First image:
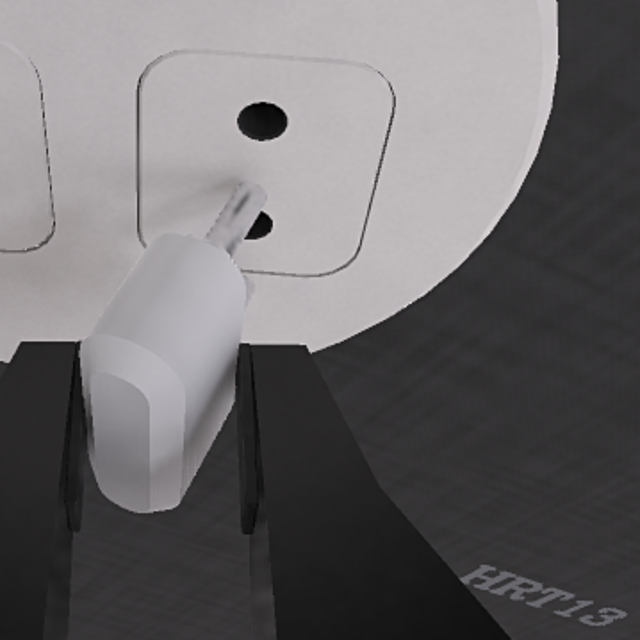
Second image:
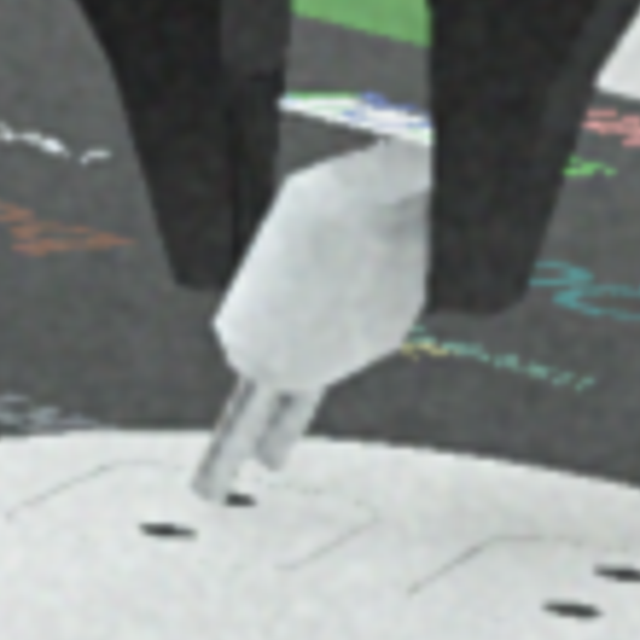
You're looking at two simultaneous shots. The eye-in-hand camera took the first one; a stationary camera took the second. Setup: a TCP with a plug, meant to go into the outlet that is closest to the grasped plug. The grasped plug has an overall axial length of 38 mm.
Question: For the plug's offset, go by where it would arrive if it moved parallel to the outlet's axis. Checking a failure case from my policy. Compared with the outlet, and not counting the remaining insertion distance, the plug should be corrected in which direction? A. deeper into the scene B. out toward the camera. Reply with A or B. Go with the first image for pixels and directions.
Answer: B

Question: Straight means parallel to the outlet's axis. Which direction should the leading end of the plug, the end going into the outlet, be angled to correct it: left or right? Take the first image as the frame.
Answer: left

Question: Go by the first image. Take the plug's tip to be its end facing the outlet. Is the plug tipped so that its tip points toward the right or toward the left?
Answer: Its tip points toward the right.
